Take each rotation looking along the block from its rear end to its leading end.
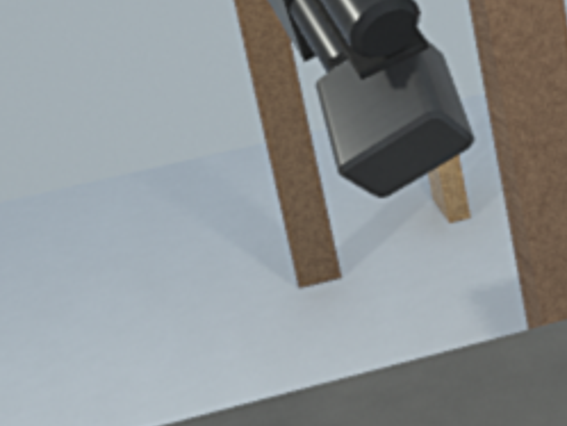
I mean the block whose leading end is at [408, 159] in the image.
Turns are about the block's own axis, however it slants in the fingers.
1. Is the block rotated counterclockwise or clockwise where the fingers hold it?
clockwise
